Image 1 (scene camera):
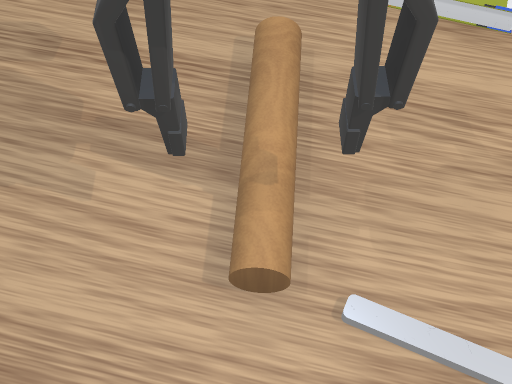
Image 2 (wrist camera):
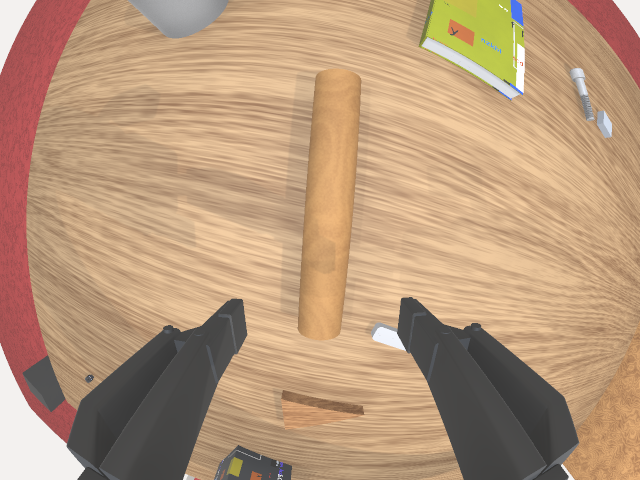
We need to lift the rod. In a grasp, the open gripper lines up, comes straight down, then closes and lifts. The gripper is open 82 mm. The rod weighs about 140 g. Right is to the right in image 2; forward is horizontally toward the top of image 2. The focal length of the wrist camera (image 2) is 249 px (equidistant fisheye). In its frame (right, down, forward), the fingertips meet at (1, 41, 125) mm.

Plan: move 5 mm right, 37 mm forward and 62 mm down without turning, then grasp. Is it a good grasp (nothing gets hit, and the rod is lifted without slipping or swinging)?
No

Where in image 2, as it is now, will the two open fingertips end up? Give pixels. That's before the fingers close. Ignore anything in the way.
(272, 233) and (383, 232)
